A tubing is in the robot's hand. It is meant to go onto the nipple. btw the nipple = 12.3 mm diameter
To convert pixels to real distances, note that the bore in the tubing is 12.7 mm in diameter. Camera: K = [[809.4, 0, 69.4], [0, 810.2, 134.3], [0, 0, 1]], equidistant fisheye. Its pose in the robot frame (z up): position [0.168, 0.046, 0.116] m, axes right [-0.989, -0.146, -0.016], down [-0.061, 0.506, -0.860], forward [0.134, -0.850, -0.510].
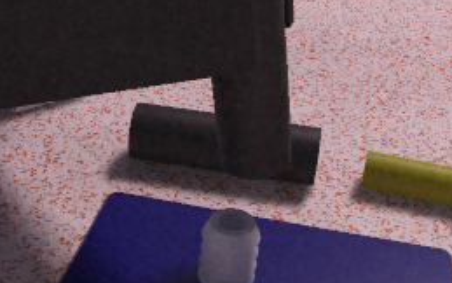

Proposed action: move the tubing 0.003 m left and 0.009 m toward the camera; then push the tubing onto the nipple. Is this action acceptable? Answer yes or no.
No. Swing the tubing's tail end 9° right and 3° away from the camera, pivoting on its leading end. Then make that move, and guide it straight on.
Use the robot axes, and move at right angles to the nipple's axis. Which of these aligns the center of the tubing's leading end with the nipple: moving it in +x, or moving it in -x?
+x
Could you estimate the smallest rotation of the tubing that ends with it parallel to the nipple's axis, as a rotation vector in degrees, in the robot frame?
[2, -9, 0]
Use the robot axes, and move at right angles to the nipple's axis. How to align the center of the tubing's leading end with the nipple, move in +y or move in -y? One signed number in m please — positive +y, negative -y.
+0.009
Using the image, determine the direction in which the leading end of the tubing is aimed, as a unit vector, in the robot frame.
[-0.16, -0.04, -0.99]
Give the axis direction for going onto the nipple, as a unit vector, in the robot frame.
[0.00, 0.00, -1.00]
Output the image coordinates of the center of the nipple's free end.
(232, 221)
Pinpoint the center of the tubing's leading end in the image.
(255, 159)
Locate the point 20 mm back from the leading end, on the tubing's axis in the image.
(249, 73)
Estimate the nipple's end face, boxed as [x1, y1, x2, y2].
[209, 208, 255, 236]
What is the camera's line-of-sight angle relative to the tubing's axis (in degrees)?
56°
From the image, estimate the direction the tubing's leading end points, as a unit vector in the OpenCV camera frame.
[0.18, 0.84, 0.51]
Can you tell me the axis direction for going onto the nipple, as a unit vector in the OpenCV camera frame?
[0.02, 0.86, 0.51]
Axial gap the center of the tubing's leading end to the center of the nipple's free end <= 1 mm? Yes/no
No
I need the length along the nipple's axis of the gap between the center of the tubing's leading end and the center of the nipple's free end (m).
0.010 m
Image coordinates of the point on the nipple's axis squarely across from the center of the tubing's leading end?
(237, 181)
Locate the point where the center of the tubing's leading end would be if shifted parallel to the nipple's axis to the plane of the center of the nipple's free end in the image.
(250, 198)
